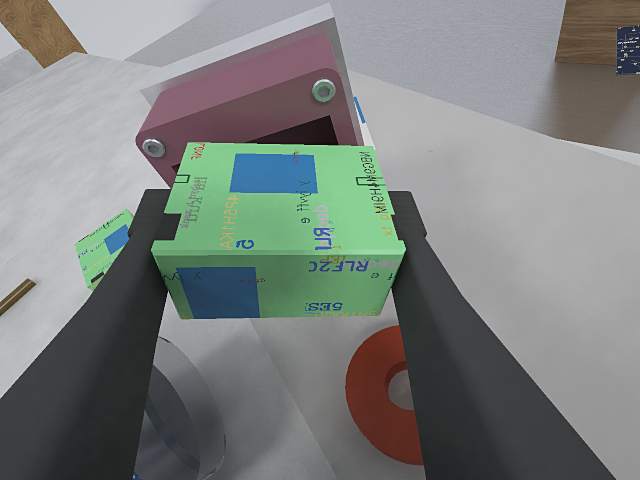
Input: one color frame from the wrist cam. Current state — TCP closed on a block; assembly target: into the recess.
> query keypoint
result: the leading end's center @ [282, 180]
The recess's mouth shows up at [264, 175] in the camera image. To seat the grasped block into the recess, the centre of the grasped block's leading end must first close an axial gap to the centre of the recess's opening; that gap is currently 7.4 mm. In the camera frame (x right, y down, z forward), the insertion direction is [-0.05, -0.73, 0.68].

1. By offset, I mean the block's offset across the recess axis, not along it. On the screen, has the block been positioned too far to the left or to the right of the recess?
It has been positioned too far to the right.
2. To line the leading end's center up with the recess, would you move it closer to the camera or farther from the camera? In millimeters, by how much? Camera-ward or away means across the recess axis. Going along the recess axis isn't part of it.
farther, 4.2 mm
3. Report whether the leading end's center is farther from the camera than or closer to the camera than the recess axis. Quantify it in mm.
closer, 4.2 mm
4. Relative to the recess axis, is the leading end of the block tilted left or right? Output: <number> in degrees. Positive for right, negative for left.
0
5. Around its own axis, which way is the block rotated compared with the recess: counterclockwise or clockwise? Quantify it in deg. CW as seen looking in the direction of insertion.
clockwise, 21 deg
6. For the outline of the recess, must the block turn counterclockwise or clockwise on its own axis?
counterclockwise
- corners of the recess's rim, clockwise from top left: [170, 166], [329, 114], [350, 184], [213, 223]
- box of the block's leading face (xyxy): [191, 143, 369, 210]
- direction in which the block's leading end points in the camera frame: [-0.05, -0.73, 0.68]
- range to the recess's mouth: 12.3 cm
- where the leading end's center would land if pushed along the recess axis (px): [282, 166]
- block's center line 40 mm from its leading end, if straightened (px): [282, 280]
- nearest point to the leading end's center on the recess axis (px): [263, 189]
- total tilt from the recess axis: 0 deg
